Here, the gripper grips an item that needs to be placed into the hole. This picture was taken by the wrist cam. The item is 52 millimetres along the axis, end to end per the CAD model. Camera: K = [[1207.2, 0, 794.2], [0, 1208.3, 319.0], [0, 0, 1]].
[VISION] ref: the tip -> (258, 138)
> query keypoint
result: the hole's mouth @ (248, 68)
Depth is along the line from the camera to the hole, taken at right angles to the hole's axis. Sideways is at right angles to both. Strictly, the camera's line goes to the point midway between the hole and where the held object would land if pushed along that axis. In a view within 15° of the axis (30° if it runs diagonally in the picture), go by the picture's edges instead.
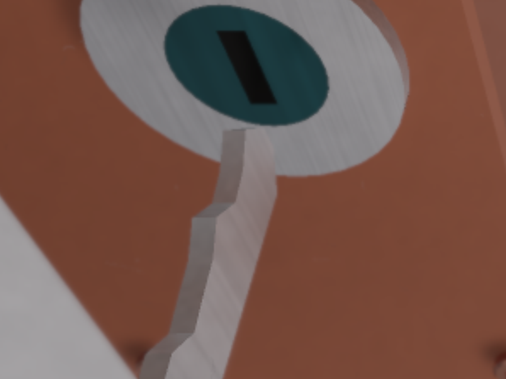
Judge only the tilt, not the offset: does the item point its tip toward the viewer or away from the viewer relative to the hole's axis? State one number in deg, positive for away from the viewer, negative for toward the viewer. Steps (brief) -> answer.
Tip at (258, 138)
20 mm back along its center line: (200, 317)
If it were straight, that would be at (187, 318)
The difference has a component of 4.1 px toward the viewer
At about 7.23 px/mm, that's 4.1 / 7.23 = 0.6 mm
Its back end leans asin(0.6 / 20) = 2° that way, so its tip points away from the viewer
So: 2
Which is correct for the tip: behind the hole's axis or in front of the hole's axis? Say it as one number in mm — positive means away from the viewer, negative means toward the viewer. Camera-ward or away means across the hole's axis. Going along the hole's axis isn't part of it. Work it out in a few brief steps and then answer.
Tip at (258, 138), hole at (248, 68)
Gap along the axis ≈ 6.4 mm
Pushed straight in, it lands at (277, 89)
Its miss has a component of 8.0 px away from the viewer
Scale that way ≈ 7.72 px/mm
Offset = 8.0 / 7.72 = 1.0 mm
So: 1.0
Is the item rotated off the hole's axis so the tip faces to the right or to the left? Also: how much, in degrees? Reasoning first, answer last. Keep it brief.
Tip at (258, 138)
20 mm back along its center line: (200, 317)
If it were straight, that would be at (187, 318)
The difference has a component of 11.5 px to the right
At about 14.26 px/mm, that's 11.5 / 14.26 = 0.8 mm
Its back end leans asin(0.8 / 20) = 2° that way, so its tip points to the left
So: left, 2°
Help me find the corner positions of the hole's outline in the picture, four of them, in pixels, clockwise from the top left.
(215, 29), (245, 29), (278, 104), (250, 104)
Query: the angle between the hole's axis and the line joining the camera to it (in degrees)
46°
